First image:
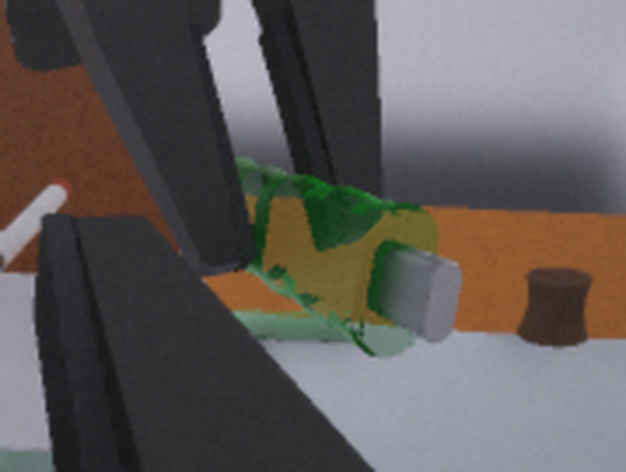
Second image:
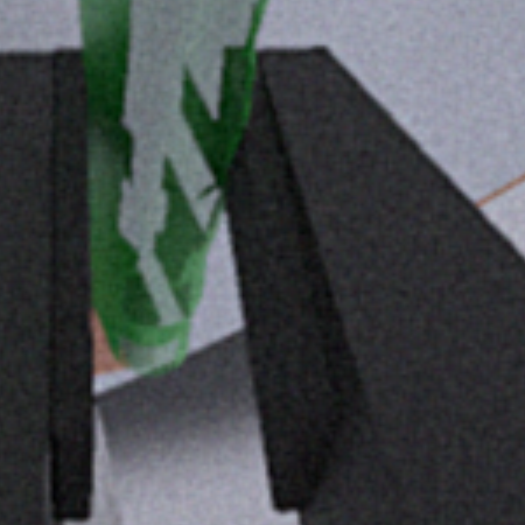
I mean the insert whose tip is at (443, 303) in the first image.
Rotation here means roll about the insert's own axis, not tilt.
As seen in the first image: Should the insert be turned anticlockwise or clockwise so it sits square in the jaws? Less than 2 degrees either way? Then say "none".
Anticlockwise

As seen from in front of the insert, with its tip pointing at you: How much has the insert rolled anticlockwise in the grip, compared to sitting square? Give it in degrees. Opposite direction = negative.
-19

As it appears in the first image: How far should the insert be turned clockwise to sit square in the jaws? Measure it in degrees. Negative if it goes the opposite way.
-19

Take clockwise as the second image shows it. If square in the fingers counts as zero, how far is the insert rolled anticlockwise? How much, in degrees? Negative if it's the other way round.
19
